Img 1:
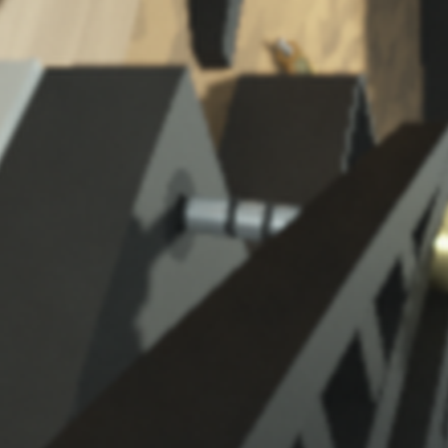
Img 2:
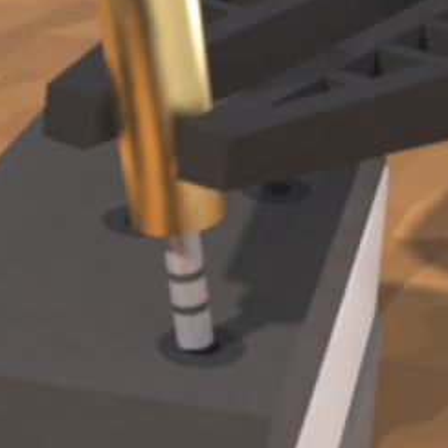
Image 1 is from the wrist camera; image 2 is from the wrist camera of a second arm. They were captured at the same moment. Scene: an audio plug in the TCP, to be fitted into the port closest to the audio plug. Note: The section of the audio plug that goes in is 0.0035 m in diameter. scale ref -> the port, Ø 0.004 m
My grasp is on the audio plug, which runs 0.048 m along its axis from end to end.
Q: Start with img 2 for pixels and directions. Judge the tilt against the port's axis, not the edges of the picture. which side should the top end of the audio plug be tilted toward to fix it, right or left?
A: right
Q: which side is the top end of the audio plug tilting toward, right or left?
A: left
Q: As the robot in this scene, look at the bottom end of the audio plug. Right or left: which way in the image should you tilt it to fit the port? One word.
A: left
